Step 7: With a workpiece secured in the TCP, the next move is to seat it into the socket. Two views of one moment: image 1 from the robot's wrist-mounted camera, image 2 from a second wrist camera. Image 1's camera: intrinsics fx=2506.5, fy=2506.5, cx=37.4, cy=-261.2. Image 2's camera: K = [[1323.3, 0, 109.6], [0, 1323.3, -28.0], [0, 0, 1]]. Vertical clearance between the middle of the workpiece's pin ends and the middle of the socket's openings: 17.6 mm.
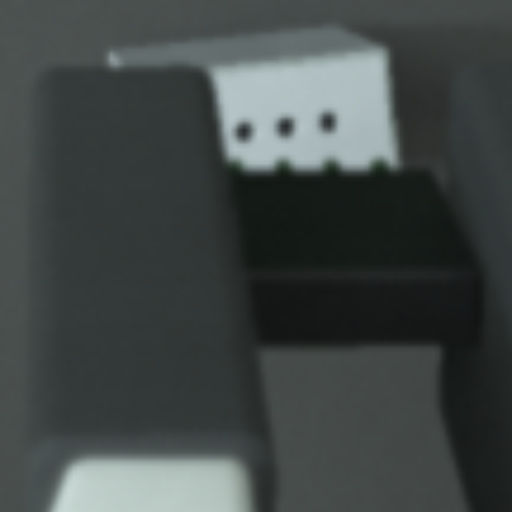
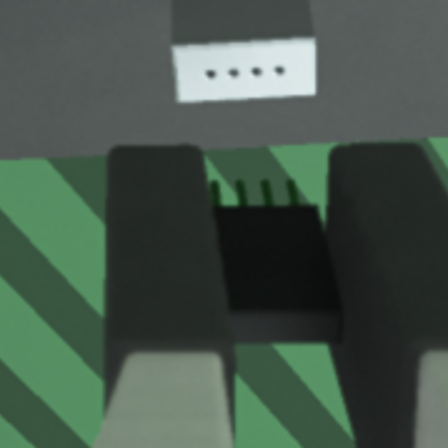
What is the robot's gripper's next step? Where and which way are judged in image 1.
Tilt the workpiece's rear end 2° right and 10° up in the image, pivoting on its tip. Twist it 5° counterclockwise, as seen from its rear end. Then guide it straight in.
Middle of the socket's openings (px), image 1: x=266, y=129
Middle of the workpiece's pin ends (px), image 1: x=307, y=167
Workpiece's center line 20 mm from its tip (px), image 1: x=352, y=295
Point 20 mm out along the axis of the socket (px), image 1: x=314, y=171
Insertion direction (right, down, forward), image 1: [-0.03, 0.05, 1.00]
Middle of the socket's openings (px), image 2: x=244, y=73
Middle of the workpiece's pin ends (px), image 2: x=252, y=183
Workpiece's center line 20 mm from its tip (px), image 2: x=274, y=315
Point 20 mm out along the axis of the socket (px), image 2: x=253, y=201
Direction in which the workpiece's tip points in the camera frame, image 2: [0.00, -0.42, 0.91]
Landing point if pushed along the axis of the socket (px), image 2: x=244, y=72
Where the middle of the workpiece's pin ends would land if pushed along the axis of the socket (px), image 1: x=266, y=131
